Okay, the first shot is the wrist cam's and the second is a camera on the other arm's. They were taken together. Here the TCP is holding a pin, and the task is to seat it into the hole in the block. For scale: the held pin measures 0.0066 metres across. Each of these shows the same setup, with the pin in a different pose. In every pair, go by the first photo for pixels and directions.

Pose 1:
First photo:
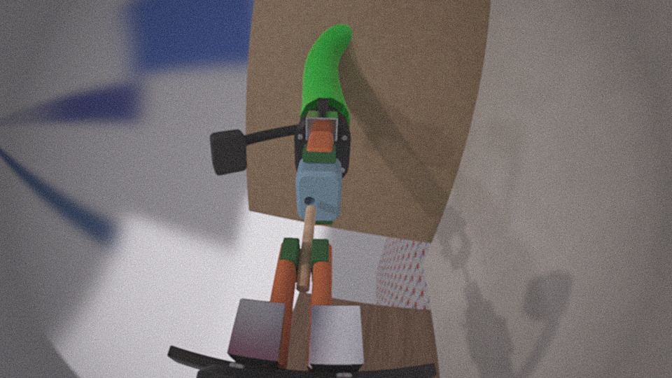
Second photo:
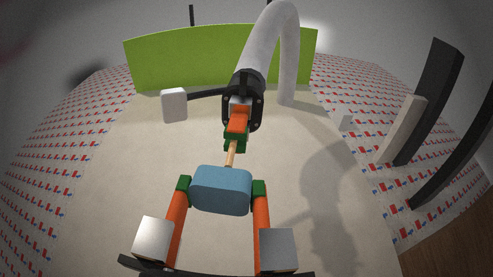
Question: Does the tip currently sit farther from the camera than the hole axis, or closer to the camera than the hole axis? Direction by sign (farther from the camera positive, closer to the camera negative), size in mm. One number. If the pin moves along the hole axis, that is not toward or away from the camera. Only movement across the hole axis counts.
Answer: 0

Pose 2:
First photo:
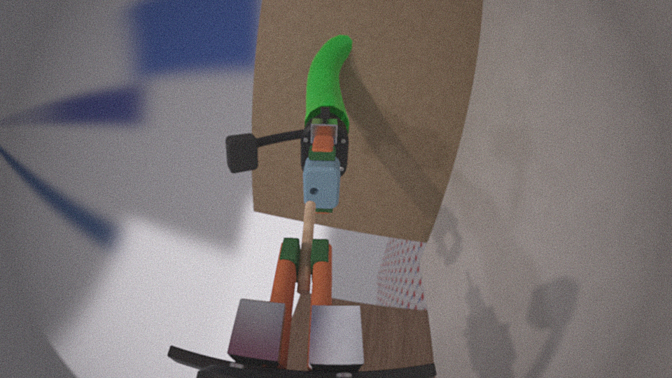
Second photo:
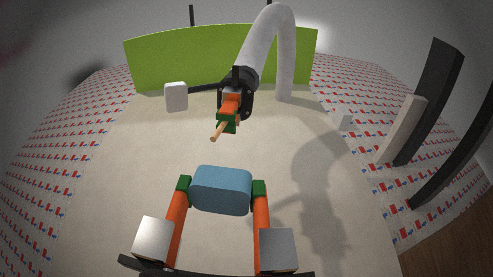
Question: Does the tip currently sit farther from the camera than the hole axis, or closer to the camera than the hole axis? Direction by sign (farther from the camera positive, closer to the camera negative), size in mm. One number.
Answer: -21
